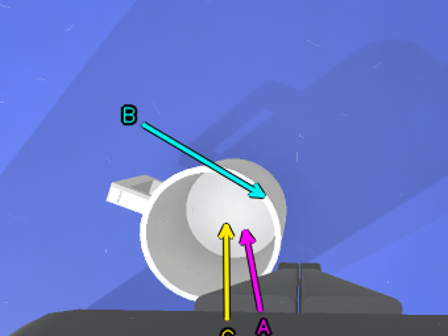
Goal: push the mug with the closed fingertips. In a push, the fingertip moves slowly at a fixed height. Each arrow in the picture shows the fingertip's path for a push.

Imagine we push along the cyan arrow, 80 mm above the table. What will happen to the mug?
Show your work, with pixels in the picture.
The push goes from (143, 125) to (262, 195).
In the picture, it goes mostly right.
The center of mass is at (218, 216). Projected to the push's height, it's at (203, 230).
The push's line passes above the center of mass.
Pushing right, above the center of mass, turns it clockwise.
Answer: It slides, and turns clockwise by about 40° (seen from above).
